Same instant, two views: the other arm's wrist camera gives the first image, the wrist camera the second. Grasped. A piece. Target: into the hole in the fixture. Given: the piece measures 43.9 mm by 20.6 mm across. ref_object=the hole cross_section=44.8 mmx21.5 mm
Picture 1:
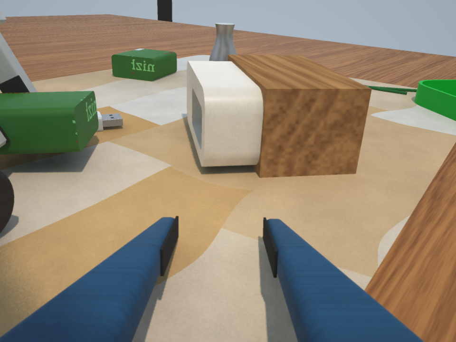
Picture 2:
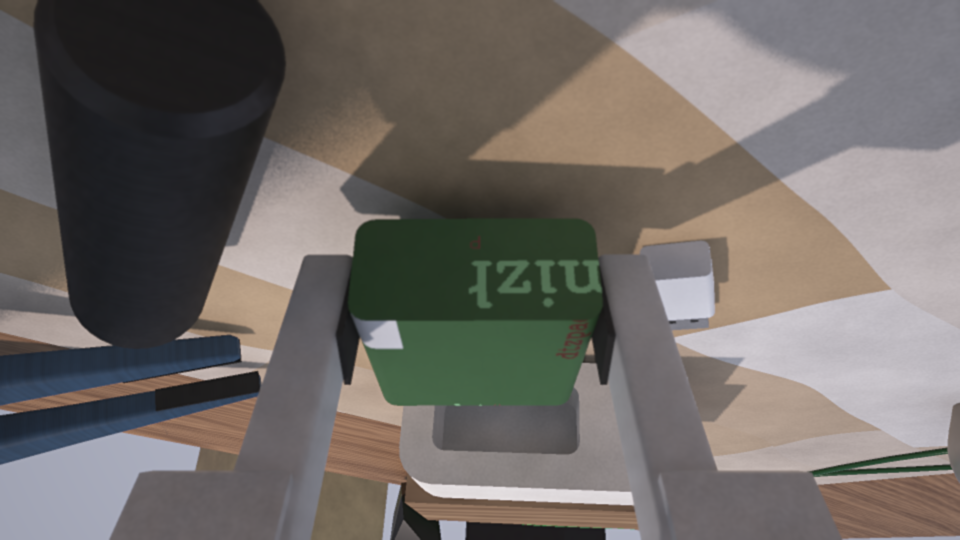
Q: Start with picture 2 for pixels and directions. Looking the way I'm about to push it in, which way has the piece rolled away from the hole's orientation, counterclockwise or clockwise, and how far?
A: Counterclockwise, 3°.
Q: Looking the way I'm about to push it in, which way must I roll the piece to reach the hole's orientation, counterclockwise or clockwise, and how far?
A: Clockwise, 3°.
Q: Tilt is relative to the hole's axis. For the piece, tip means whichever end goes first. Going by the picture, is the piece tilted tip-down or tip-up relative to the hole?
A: tip-down
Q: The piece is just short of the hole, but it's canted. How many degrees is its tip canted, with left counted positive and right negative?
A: +5°
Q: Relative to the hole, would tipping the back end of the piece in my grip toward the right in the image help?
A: No
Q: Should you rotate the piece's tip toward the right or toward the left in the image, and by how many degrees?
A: Toward the right, 5°
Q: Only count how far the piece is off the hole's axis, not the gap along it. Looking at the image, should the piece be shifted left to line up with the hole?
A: No
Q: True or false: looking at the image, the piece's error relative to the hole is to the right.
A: False
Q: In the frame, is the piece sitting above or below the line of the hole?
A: Below
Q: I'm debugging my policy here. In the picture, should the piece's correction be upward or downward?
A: Upward
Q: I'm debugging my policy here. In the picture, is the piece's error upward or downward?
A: Downward
